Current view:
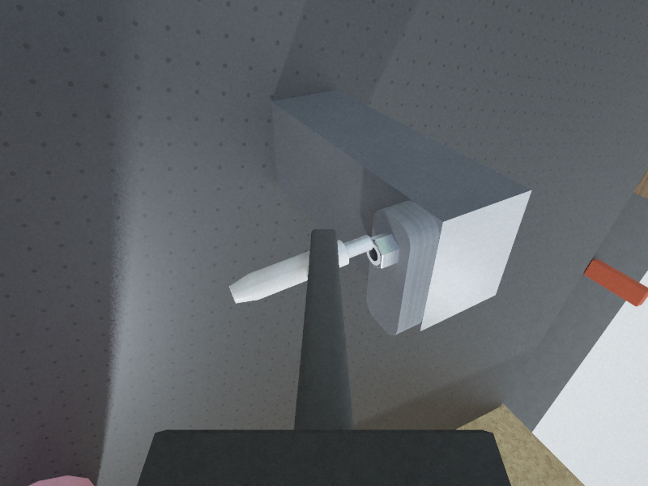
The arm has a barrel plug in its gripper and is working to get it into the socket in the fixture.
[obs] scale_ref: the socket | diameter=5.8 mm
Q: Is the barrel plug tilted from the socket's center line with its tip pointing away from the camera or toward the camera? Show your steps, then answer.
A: If it were straight, the barrel plug would be seen about 61° from end-on
It's seen about 67° from end-on
Its rear end leans 67 - 61 = 6° away from the camera, so its tip points toward the camera
Final answer: Toward
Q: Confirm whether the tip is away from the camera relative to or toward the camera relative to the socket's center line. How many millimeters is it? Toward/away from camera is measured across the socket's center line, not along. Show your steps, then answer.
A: Tip at (370, 241), socket at (373, 253)
Gap along the axis ≈ 2.6 mm
Pushed straight in, it lands at (376, 239)
Its miss has a component of 8.1 px toward the camera
Scale that way ≈ 1.37 px/mm
Offset = 8.1 / 1.37 = 5.9 mm
Final answer: Toward, 5.9 mm
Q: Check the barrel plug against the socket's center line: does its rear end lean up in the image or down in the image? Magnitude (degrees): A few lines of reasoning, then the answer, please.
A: Tip at (370, 241)
50 mm back along its center line: (234, 294)
If it were straight, that would be at (234, 289)
The difference has a component of 4.0 px down in the image
At about 3.22 px/mm, that's 4.0 / 3.22 = 1.2 mm
Its rear end leans asin(1.2 / 50) = 1° that way, so its tip points up in the image
Final answer: Down, 1 degree
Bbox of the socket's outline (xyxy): [368, 246, 377, 261]
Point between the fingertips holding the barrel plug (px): (323, 253)
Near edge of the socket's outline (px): (376, 252)
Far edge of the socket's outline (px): (369, 255)
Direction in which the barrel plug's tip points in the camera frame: [0.90, -0.33, 0.29]
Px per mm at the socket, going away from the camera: 1.3
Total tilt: 7 degrees
